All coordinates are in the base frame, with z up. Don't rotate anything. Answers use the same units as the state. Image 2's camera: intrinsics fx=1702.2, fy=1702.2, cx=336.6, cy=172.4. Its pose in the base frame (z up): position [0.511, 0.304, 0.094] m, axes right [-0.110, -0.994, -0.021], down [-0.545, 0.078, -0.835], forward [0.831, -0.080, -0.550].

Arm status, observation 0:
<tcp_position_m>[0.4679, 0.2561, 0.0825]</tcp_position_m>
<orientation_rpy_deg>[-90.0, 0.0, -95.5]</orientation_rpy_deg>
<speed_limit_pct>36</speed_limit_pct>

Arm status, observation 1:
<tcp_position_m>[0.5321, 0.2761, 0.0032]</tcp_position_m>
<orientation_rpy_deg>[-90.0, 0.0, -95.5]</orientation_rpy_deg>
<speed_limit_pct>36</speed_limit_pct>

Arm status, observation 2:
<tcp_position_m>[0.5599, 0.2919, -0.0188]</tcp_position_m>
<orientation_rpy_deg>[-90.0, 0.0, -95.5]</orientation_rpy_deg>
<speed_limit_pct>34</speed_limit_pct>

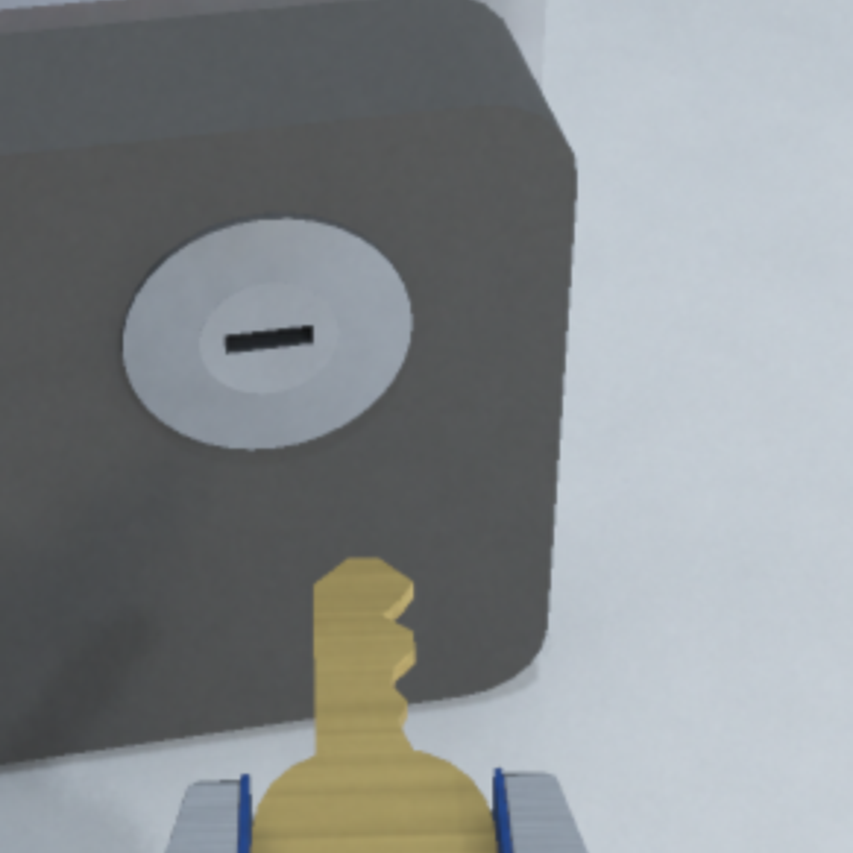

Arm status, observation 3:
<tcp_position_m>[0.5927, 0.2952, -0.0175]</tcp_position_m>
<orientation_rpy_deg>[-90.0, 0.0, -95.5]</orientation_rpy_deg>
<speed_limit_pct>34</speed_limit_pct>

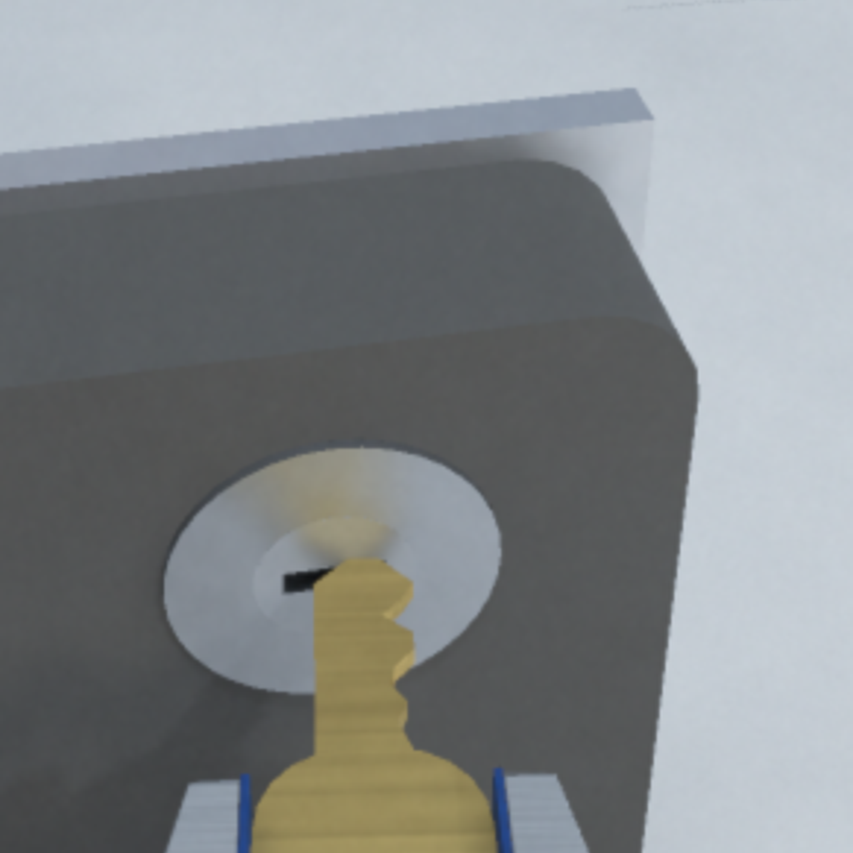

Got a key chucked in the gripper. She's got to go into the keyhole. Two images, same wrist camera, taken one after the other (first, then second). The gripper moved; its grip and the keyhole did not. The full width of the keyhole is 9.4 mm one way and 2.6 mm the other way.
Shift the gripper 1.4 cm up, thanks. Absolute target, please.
[0.5927, 0.2952, -0.0035]

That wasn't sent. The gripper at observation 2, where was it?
[0.5599, 0.2919, -0.0188]

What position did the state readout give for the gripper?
[0.5927, 0.2952, -0.0175]
